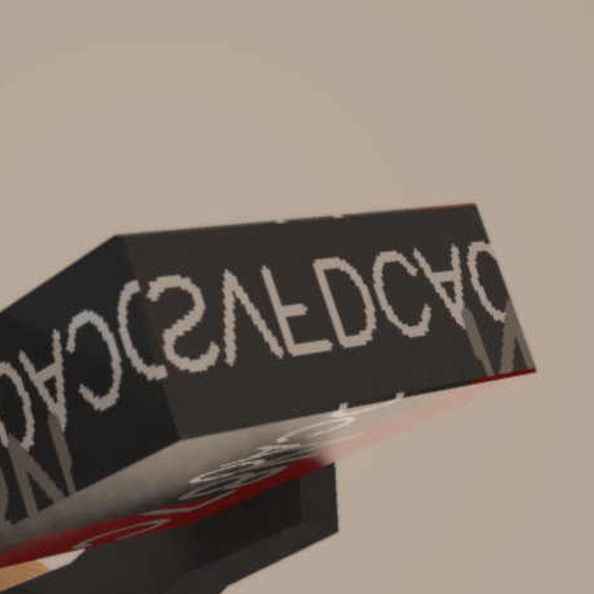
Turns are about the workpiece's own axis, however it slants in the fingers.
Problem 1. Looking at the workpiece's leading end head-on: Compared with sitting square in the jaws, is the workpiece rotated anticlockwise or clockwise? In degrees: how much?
Anticlockwise, 22.2°
